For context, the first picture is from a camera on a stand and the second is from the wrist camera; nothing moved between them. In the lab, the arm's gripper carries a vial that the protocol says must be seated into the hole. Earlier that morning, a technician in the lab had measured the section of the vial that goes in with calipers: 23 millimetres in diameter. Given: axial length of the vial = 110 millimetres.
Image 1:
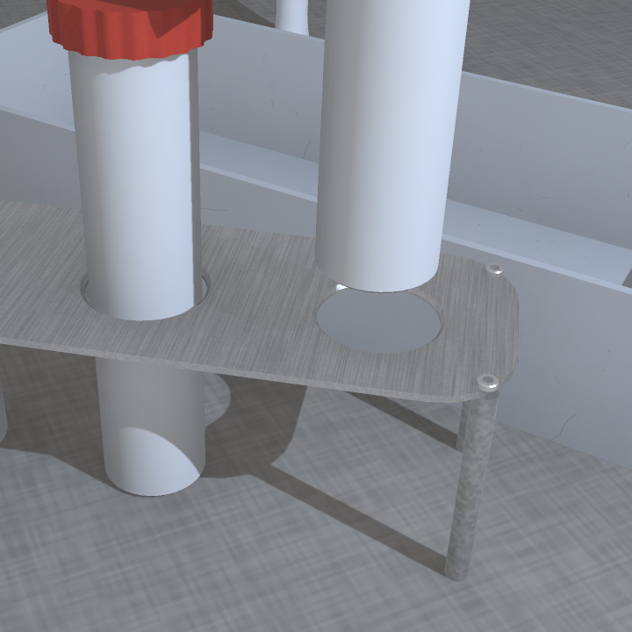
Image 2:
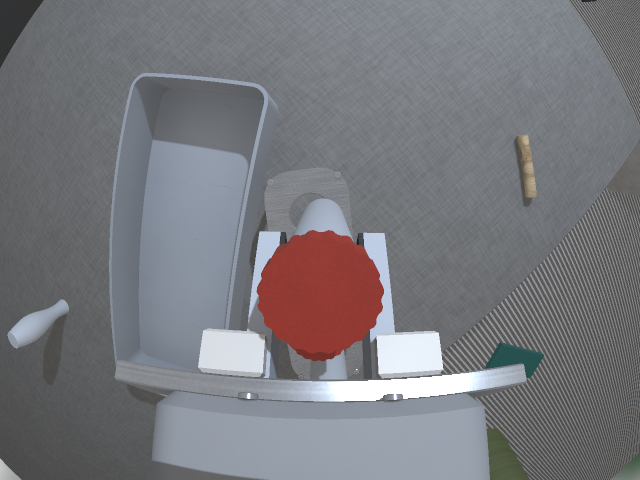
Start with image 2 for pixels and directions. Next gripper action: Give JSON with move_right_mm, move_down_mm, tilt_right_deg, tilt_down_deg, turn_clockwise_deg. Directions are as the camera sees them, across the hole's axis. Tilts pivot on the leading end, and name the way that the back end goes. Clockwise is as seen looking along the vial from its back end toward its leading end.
{"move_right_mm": -7.4, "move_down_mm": -0.1, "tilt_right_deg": 0, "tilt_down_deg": 0, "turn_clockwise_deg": 0}
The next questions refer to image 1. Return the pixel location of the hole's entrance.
(379, 314)
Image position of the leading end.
(376, 263)
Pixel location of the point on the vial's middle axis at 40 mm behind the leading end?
(393, 56)
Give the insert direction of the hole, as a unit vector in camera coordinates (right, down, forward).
[-0.04, 0.83, 0.56]
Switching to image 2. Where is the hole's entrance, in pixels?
(310, 214)
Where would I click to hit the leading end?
(323, 218)
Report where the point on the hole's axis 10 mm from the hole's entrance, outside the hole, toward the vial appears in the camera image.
(310, 217)
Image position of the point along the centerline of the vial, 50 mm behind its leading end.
(322, 239)
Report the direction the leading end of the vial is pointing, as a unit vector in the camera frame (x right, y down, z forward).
[-0.01, -0.23, 0.97]
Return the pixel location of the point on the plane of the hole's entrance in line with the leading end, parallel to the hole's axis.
(323, 214)
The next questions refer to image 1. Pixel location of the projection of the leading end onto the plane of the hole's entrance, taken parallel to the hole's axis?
(370, 334)
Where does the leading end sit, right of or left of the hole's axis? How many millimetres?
left, 1.4 mm
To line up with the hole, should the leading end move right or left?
right
